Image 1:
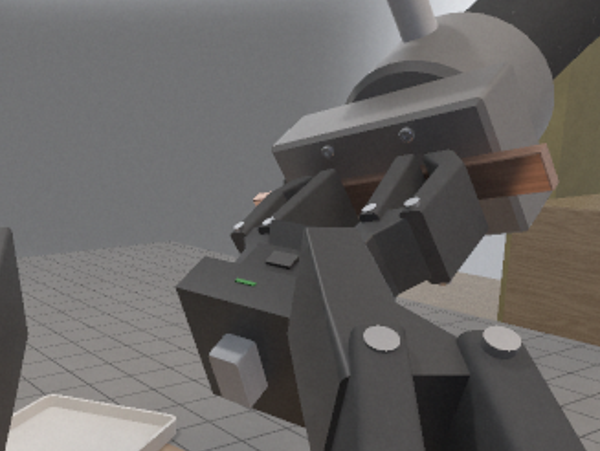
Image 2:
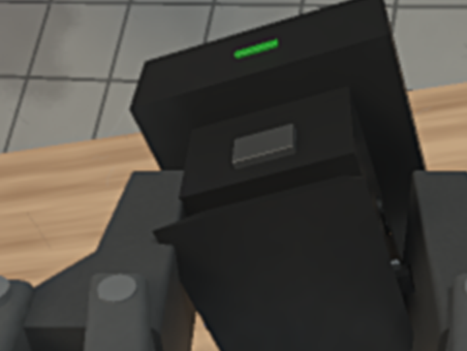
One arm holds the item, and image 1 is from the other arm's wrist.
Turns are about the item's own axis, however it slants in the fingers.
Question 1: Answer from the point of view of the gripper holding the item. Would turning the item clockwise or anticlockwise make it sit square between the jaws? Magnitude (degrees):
clockwise, 17.5°

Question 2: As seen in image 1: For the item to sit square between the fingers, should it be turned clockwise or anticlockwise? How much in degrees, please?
anticlockwise, 17.5°
